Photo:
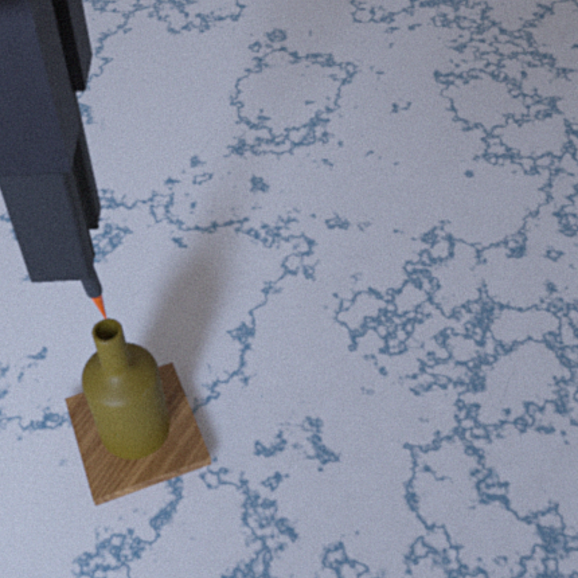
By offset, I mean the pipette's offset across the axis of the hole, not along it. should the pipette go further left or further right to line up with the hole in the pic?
further left
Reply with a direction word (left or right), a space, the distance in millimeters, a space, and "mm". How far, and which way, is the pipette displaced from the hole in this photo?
right 0.9 mm
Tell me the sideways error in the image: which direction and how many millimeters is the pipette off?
Right, 0.9 mm
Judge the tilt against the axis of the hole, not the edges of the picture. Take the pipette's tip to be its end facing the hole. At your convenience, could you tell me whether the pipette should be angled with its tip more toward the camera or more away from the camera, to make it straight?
Toward
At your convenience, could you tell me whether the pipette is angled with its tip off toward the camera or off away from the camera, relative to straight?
Away
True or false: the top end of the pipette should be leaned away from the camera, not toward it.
True
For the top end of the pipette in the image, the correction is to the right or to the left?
right
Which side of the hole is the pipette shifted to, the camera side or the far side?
The far side, 1.4 mm.
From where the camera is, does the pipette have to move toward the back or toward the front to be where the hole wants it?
front
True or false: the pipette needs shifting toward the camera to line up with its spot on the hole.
True
